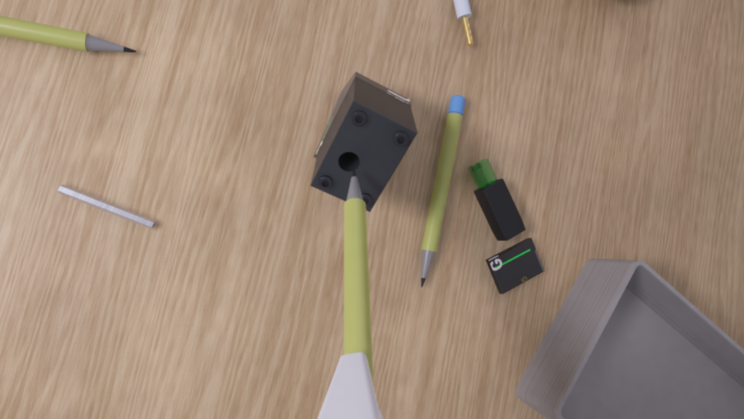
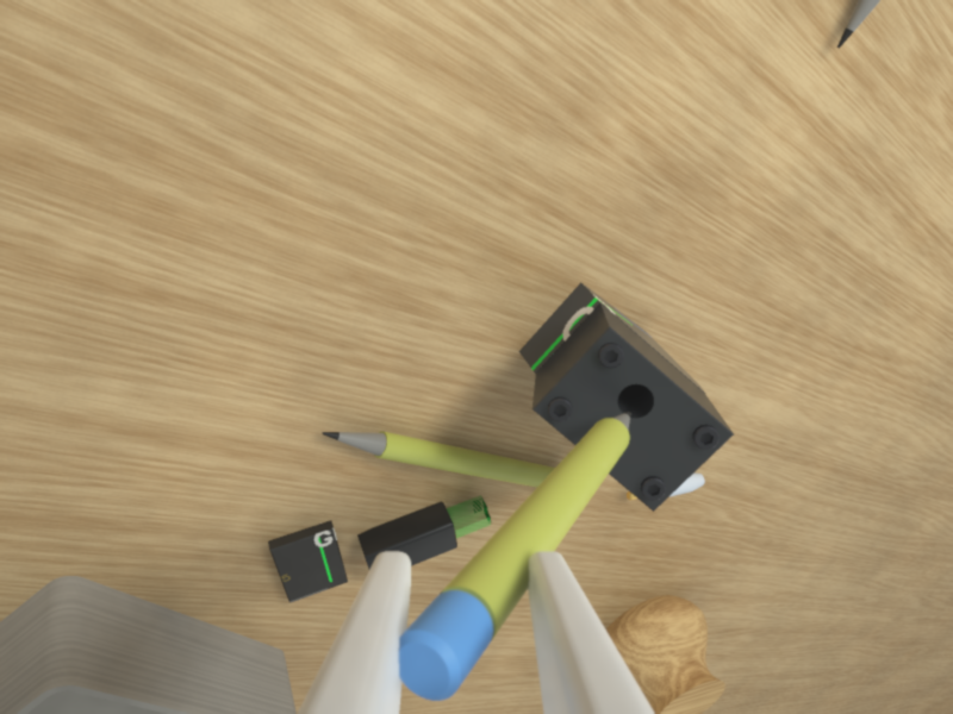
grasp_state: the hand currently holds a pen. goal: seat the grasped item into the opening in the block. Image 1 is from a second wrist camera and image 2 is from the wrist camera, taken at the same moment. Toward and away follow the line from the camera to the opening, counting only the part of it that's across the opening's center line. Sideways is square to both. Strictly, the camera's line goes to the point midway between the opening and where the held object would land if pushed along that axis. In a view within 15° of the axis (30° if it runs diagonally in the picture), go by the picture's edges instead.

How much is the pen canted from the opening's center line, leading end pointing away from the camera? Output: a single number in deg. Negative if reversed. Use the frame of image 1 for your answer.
-17.2
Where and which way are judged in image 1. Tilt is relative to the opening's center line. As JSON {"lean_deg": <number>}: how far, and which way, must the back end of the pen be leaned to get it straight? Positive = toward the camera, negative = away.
{"lean_deg": 17.2}
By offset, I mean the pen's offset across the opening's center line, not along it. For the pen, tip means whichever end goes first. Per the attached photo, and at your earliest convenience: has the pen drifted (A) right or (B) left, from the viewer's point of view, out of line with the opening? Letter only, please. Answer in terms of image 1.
A
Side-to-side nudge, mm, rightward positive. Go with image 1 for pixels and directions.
-2.5 mm
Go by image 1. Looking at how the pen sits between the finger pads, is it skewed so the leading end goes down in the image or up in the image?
Up
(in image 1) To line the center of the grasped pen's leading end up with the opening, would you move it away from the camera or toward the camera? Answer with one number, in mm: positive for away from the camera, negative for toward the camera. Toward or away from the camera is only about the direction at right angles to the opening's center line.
-1.6
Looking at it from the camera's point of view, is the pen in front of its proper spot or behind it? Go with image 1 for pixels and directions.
behind
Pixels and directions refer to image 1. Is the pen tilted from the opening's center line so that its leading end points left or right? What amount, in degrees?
3.2° left
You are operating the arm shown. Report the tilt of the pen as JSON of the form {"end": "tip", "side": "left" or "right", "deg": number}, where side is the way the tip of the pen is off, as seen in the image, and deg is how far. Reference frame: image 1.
{"end": "tip", "side": "left", "deg": 3.2}
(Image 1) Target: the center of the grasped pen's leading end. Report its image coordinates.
(354, 170)
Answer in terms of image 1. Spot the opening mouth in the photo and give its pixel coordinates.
(348, 161)
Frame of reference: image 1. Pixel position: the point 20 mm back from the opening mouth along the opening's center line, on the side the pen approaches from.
(347, 182)
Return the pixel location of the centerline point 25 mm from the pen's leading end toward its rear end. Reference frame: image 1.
(355, 211)
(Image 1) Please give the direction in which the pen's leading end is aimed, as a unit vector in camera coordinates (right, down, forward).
[-0.04, -0.74, 0.67]
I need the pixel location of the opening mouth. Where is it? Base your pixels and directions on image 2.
(635, 401)
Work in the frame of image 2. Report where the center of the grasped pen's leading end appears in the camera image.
(628, 413)
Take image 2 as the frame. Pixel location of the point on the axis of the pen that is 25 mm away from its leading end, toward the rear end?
(607, 440)
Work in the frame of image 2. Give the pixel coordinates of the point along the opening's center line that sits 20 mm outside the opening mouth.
(644, 425)
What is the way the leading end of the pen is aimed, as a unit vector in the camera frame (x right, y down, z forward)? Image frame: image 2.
[0.40, -0.18, 0.90]
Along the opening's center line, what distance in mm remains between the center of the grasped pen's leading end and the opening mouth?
4.9 mm
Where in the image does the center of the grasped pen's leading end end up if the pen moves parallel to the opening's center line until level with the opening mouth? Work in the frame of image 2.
(627, 407)
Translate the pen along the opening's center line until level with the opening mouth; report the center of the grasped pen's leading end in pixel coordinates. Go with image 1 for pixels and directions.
(354, 165)
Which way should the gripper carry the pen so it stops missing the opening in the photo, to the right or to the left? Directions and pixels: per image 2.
It should carry it to the right.
